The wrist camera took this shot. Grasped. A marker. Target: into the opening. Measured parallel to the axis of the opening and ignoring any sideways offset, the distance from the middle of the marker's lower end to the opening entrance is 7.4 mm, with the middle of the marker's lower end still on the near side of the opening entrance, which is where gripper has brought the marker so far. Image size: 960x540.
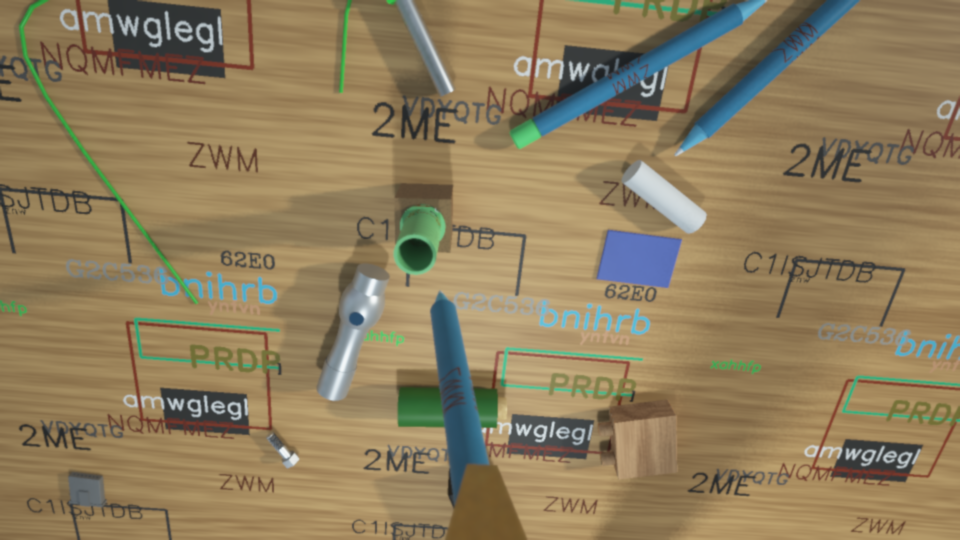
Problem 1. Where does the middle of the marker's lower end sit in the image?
(439, 291)
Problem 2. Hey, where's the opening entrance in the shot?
(415, 255)
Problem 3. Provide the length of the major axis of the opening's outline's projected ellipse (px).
36
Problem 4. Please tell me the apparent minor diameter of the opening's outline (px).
33
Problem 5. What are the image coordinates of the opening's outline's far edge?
(412, 271)
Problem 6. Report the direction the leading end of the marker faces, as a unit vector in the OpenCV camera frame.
[-0.14, -0.43, 0.89]
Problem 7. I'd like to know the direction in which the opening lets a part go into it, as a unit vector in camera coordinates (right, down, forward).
[-0.01, -0.38, 0.92]
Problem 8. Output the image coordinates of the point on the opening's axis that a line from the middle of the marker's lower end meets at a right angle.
(413, 261)
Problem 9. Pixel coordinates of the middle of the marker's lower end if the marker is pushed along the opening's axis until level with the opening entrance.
(440, 284)
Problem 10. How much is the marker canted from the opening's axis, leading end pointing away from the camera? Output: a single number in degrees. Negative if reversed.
-1.4
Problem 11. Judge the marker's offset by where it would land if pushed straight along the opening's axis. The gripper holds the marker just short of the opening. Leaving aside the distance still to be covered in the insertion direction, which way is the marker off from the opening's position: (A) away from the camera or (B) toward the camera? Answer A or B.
A
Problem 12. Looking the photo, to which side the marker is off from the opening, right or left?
Right
